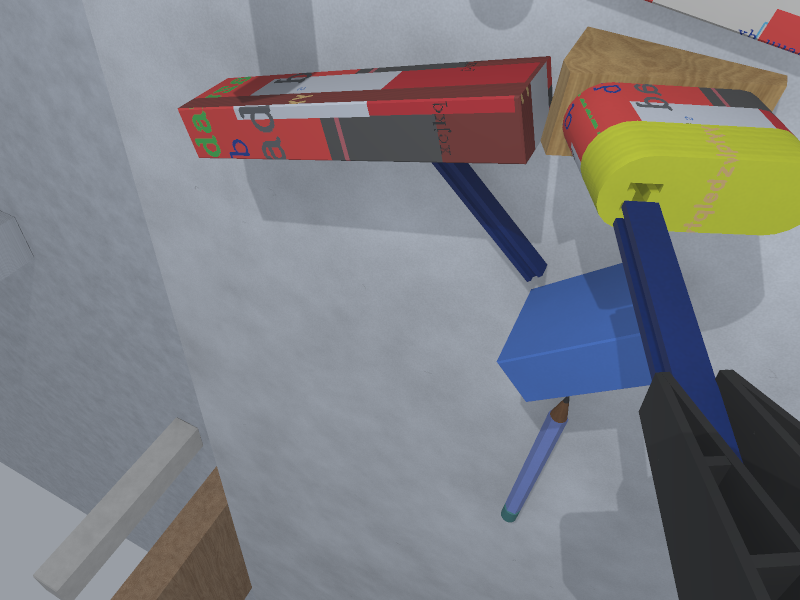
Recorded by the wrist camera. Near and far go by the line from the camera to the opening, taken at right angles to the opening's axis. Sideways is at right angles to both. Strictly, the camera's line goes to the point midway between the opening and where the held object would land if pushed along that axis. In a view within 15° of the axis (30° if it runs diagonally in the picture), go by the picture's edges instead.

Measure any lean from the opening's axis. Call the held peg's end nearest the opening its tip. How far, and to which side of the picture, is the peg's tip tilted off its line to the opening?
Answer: 8° to the right
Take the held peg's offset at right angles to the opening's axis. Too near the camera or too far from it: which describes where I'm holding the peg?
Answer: Too near the camera.
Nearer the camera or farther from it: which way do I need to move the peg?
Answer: Farther from it.
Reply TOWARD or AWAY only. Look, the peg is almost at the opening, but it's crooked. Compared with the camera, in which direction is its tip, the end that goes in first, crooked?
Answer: TOWARD
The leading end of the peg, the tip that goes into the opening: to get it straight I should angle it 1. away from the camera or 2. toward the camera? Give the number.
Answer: 1
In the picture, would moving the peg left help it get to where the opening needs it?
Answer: No
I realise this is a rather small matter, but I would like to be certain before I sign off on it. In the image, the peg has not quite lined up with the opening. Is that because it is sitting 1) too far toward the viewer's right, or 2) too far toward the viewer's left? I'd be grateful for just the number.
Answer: 2
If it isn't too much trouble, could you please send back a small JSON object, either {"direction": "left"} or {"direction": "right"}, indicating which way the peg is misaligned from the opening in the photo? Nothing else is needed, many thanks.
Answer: {"direction": "left"}
